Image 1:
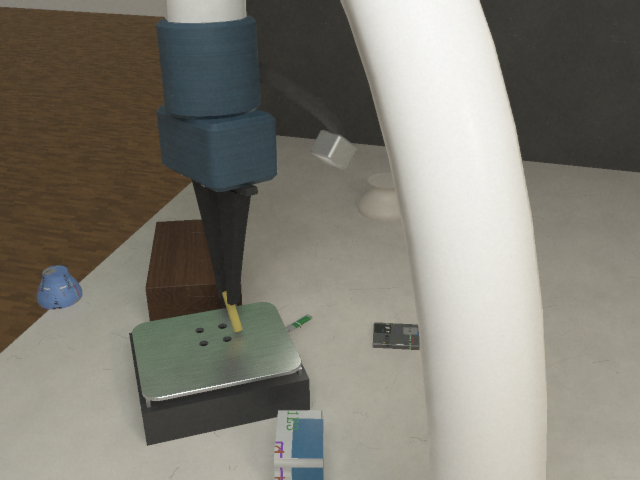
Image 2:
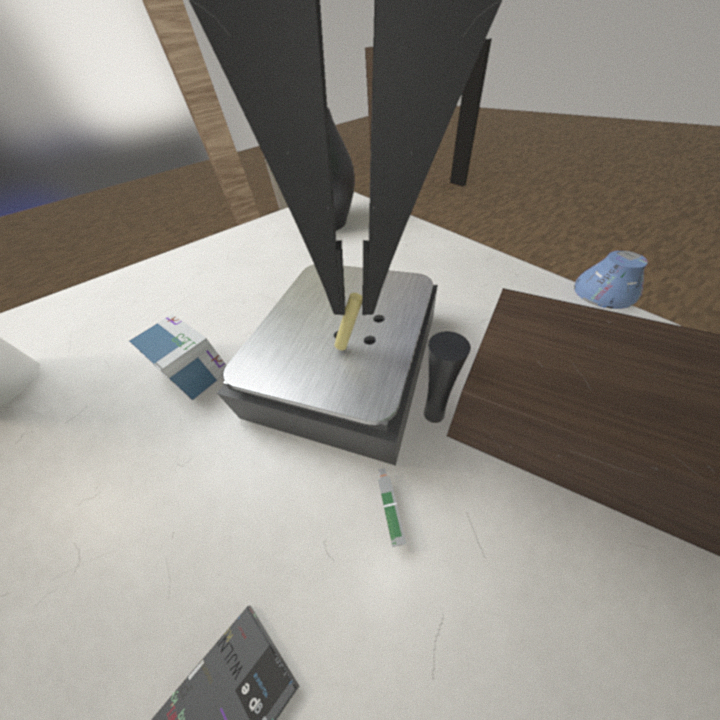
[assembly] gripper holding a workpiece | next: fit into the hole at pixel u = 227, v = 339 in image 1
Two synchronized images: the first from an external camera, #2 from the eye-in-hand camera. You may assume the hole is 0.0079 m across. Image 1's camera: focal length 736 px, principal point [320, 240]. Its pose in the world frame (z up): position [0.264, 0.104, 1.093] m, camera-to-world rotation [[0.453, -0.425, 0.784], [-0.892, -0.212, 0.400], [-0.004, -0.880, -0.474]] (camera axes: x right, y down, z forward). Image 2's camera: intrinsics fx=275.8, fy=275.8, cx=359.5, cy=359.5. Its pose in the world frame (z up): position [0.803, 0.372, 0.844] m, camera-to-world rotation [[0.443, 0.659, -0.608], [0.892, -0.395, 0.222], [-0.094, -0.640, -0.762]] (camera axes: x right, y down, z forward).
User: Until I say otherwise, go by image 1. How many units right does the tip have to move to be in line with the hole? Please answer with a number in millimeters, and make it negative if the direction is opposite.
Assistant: -10.2

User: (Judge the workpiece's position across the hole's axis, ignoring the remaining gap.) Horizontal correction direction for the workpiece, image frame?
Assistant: left

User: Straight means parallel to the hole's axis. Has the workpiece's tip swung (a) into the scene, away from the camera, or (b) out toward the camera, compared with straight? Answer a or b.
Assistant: b

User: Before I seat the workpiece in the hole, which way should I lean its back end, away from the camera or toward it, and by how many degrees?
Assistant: Toward the camera, by 18 degrees.

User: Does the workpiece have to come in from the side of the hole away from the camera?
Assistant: Yes

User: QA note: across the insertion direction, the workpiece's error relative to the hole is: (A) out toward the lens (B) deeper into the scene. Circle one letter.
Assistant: B

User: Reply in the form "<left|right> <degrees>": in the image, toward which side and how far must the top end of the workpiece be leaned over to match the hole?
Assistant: right 13

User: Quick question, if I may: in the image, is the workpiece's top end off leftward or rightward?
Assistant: It is off 13° leftward.
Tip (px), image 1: [238, 330]
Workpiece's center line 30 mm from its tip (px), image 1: [228, 298]
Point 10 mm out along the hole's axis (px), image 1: [226, 329]
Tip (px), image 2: [340, 346]
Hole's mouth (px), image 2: [339, 334]
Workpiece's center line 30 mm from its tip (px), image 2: [353, 305]
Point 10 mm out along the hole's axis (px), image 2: [337, 322]
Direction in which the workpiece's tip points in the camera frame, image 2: [-0.28, 0.66, 0.70]
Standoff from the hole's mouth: 2.7 mm
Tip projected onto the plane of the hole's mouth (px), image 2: [341, 349]
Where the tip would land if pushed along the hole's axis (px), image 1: [238, 333]
